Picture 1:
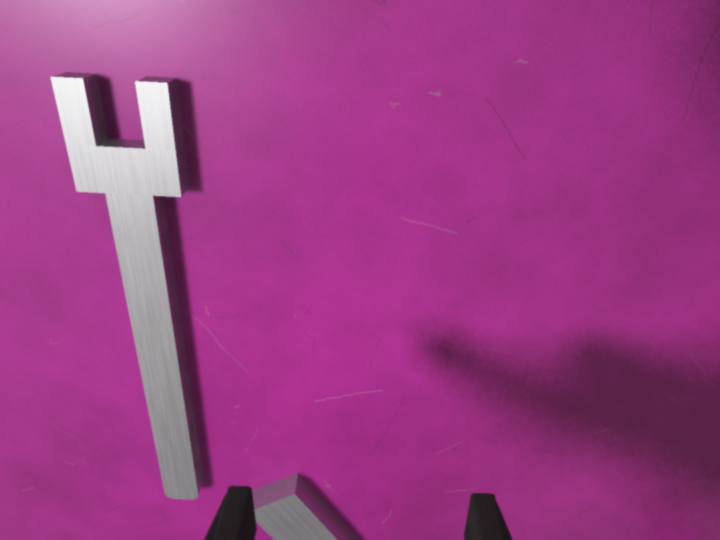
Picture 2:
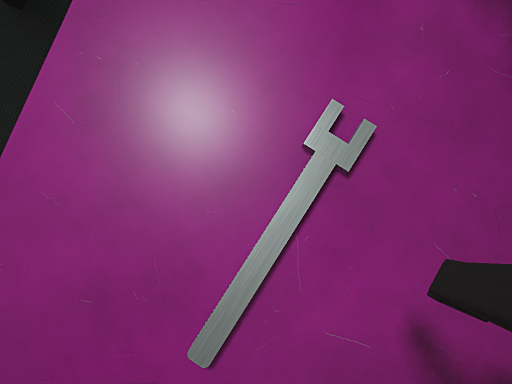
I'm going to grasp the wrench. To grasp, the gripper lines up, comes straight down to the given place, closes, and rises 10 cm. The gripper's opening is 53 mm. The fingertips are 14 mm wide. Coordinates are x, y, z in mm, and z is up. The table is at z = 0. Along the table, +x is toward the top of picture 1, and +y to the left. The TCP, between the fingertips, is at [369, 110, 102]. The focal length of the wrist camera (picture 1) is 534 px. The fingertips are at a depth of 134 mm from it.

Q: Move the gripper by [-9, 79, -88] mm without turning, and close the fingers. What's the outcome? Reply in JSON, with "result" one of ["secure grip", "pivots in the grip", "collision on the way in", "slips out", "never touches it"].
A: {"result": "never touches it"}

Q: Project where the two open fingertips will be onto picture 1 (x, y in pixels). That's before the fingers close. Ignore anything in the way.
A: [106, 329] and [236, 332]

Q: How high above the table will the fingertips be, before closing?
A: 14 mm

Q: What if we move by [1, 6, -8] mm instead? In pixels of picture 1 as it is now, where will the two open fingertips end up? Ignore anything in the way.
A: [236, 477] and [438, 483]
